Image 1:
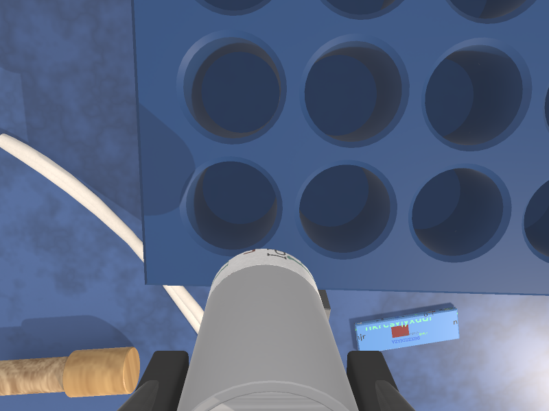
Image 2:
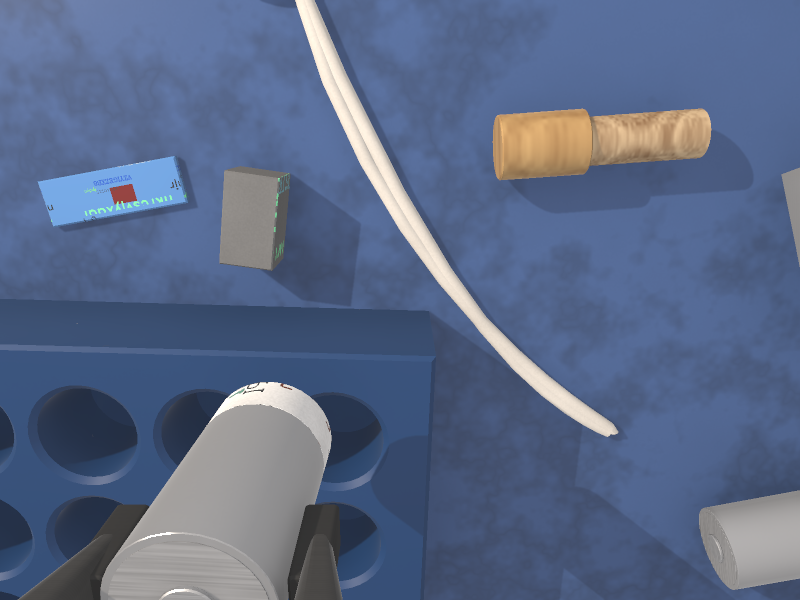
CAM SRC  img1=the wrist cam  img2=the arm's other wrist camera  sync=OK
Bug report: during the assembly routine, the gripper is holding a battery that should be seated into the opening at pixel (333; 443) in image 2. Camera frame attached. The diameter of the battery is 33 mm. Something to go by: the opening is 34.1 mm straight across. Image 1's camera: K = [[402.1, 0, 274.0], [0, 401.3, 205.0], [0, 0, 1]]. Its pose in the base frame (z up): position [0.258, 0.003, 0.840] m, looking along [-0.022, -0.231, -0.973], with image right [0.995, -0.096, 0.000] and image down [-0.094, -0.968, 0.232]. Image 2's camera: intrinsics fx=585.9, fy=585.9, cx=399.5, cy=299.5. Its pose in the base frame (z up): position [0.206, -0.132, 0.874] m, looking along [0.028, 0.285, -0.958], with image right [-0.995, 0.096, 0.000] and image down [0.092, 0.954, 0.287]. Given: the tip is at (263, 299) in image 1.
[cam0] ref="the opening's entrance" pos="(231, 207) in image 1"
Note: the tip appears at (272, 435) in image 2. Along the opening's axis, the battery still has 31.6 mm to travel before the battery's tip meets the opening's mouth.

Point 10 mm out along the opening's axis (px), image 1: (227, 214)
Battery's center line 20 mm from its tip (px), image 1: (264, 334)
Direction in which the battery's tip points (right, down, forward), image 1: [-0.04, -0.22, 0.97]
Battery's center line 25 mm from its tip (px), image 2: (247, 489)
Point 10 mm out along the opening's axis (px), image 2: (330, 459)
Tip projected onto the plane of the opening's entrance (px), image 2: (292, 386)
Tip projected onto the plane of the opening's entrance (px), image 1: (265, 261)
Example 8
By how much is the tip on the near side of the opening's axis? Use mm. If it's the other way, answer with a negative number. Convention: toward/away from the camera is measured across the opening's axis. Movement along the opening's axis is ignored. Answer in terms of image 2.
16.3
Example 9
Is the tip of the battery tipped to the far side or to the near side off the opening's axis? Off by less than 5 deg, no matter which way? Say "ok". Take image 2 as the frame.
ok
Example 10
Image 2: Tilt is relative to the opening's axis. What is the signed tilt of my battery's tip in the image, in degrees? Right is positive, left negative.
2°
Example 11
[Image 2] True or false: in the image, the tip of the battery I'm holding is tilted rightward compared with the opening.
True
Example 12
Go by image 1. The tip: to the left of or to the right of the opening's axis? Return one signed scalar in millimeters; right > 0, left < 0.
16.8
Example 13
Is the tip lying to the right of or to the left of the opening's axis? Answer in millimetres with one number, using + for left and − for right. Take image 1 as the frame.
-16.8
